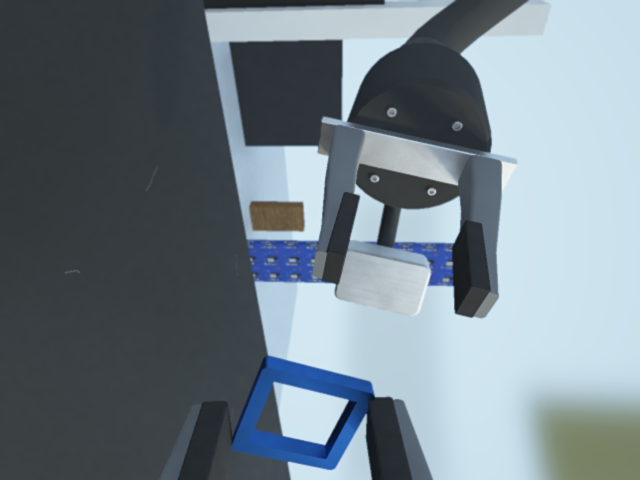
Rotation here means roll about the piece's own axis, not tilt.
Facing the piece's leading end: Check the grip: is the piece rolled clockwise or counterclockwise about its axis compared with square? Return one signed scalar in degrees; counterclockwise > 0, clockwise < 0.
21.5
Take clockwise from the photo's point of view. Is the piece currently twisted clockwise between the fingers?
Yes
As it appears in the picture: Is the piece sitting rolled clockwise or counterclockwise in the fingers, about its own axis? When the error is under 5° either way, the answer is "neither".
Clockwise
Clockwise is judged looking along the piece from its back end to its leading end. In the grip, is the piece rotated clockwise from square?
Yes
